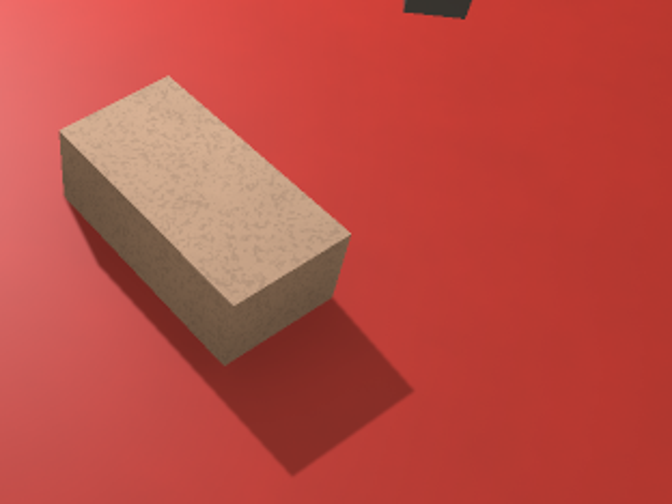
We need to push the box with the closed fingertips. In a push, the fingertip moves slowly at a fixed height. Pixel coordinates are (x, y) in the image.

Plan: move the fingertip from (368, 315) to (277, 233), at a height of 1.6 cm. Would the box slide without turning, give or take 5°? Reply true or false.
false
